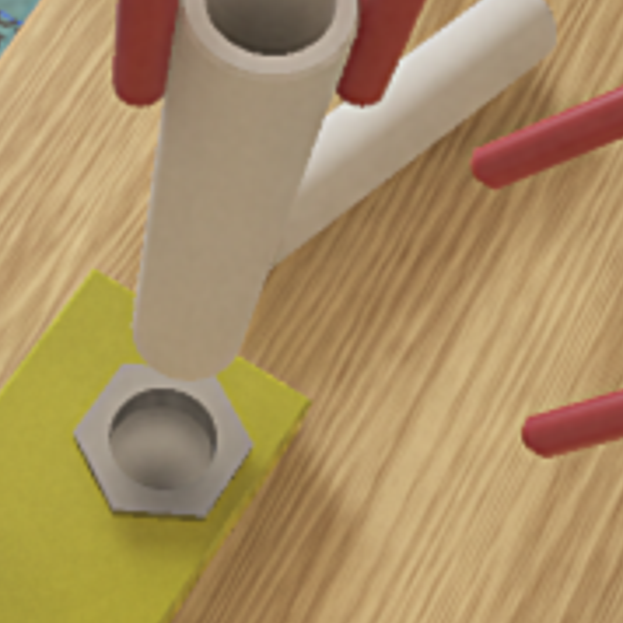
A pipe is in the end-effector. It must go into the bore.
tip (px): (187, 328)
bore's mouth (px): (163, 438)
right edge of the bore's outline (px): (216, 448)
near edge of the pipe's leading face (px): (177, 379)
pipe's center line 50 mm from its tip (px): (215, 218)
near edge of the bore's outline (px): (153, 488)
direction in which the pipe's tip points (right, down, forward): [0.00, 0.27, 0.96]
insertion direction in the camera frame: [0.01, 0.33, 0.94]
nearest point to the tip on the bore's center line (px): (177, 363)
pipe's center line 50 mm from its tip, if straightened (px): (212, 202)
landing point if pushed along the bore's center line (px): (172, 406)
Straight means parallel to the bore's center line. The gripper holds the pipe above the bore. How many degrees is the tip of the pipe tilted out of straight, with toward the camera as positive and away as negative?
-3°
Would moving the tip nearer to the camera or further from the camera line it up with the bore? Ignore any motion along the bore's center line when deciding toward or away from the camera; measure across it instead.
nearer
